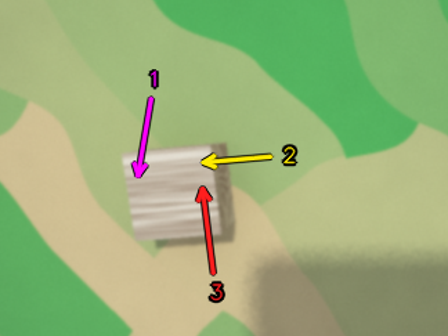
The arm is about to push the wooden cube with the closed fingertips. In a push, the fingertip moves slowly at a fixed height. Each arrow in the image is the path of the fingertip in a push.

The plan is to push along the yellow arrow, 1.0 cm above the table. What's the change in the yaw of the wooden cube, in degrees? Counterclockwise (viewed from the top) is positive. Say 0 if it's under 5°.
37
